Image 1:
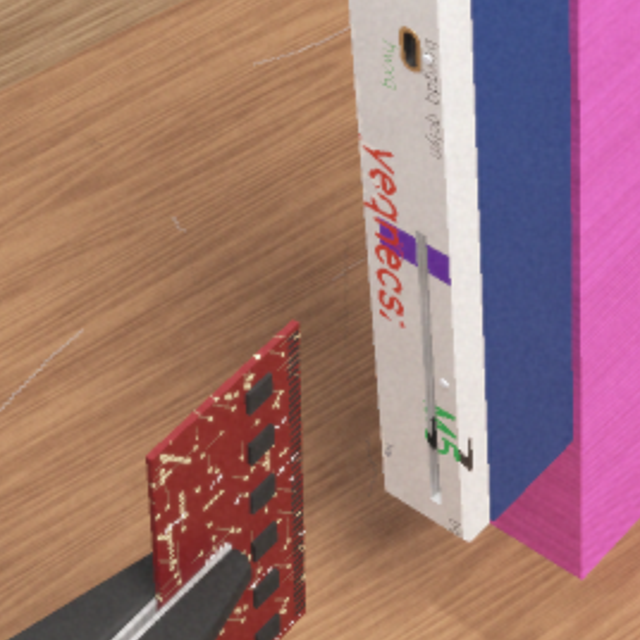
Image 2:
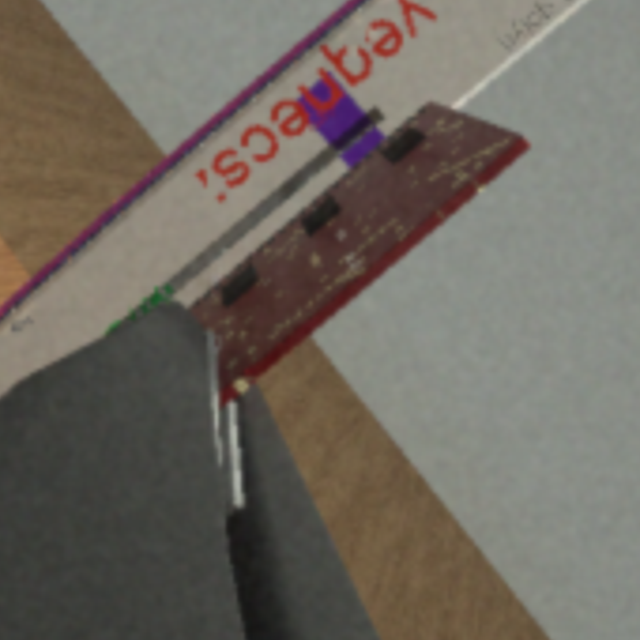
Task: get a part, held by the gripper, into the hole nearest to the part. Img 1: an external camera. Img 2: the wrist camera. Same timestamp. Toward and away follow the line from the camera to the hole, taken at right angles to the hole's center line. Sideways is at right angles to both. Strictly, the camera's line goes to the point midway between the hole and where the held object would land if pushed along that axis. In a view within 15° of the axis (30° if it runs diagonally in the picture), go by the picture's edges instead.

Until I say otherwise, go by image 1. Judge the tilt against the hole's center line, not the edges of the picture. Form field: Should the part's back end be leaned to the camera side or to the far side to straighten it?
The back end should be leaned 6° to the far side.

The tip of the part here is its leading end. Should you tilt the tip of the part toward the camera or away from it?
toward

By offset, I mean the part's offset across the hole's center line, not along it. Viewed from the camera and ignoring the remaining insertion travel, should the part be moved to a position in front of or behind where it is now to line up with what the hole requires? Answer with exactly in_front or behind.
behind

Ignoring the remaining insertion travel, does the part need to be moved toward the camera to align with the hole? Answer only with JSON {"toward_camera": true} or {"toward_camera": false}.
{"toward_camera": false}
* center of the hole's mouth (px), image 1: (428, 373)
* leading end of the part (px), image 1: (300, 471)
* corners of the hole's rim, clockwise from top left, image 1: (415, 232), (426, 239), (440, 503), (430, 496)
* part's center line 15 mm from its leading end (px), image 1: (254, 517)
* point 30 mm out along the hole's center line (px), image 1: (336, 461)
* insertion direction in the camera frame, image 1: [0.62, -0.51, 0.60]
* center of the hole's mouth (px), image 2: (200, 262)
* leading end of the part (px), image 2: (208, 296)
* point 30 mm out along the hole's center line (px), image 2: (180, 306)
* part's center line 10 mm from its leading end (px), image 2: (208, 316)
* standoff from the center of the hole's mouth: 41 mm
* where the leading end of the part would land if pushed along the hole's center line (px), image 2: (230, 238)
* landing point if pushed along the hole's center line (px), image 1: (427, 351)
